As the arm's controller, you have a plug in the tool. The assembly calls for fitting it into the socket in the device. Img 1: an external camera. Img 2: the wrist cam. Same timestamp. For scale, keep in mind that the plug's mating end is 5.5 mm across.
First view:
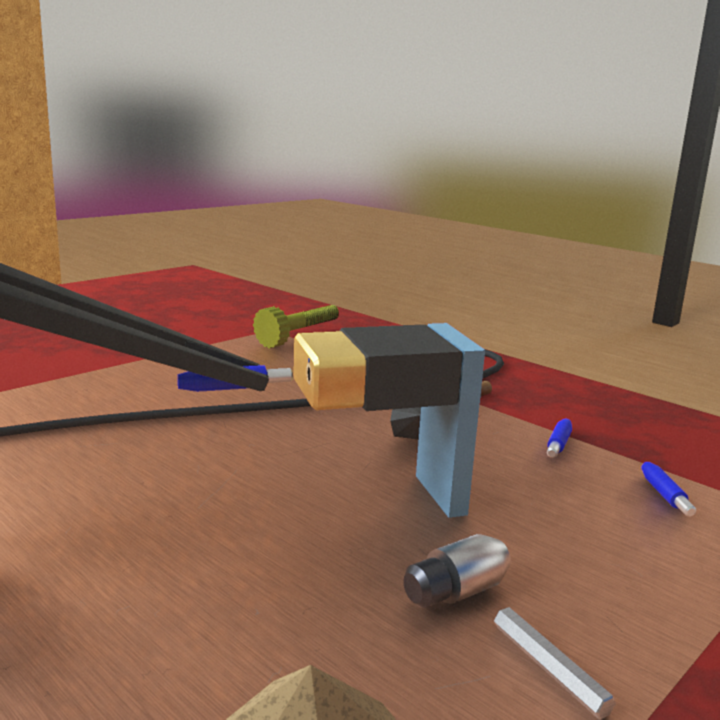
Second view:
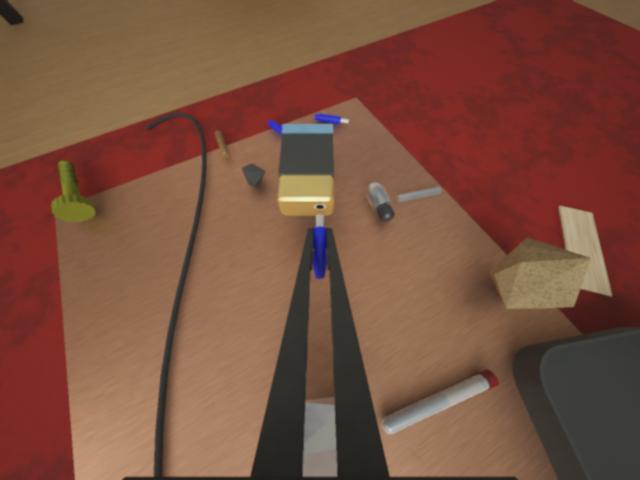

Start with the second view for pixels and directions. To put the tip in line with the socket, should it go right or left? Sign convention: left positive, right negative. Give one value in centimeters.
0.00
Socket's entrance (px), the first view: (309, 373)
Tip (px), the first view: (292, 374)
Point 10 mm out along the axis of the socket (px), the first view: (284, 375)
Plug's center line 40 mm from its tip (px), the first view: (190, 380)
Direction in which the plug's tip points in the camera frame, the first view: [0.95, -0.05, 0.29]
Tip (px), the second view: (320, 215)
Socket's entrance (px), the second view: (319, 206)
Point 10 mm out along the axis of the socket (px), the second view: (319, 219)
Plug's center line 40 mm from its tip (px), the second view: (319, 270)
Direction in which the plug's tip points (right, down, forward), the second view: [0.00, -0.91, 0.41]
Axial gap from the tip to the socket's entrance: 0.70 cm
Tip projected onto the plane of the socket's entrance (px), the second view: (320, 206)
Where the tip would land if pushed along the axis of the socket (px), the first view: (309, 373)
